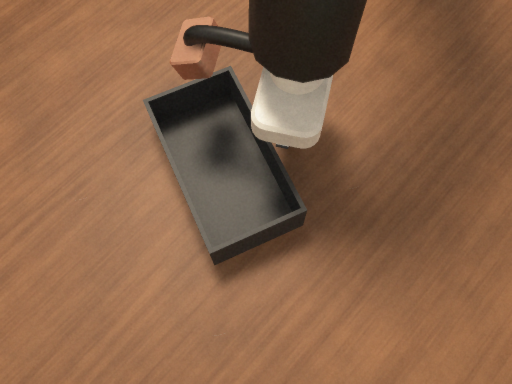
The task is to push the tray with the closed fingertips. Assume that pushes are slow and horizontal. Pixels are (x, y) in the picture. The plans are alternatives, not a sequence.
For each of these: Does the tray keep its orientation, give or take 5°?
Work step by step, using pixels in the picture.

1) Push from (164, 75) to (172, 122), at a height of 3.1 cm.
Center of mass: (223, 165)
Looking along the push, its line passes 4.0 cm right of the center of mass.
Pushing on the right turns it counterclockwise.
Answer: No

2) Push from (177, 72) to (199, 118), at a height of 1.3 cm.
Center of mass: (223, 165)
Looking along the push, its line passes 0.1 cm right of the center of mass.
That leaves almost no lever to turn it.
Answer: Yes

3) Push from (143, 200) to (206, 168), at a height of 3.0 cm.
Center of mass: (223, 165)
Looking along the push, its line passes 0.2 cm right of the center of mass.
That leaves almost no lever to turn it.
Answer: Yes

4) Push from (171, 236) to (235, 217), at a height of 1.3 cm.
Center of mass: (223, 165)
Looking along the push, its line passes 5.3 cm right of the center of mass.
Pushing on the right turns it counterclockwise.
Answer: No

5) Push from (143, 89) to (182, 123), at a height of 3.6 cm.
Center of mass: (223, 165)
The line of the push goes through the center of mass.
That leaves almost no lever to turn it.
Answer: Yes

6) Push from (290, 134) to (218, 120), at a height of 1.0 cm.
Center of mass: (223, 165)
Looking along the push, its line passes 5.0 cm right of the center of mass.
Pushing on the right turns it counterclockwise.
Answer: No

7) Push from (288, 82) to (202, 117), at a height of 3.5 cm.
Center of mass: (223, 165)
Looking along the push, its line passes 4.6 cm right of the center of mass.
Pushing on the right turns it counterclockwise.
Answer: No
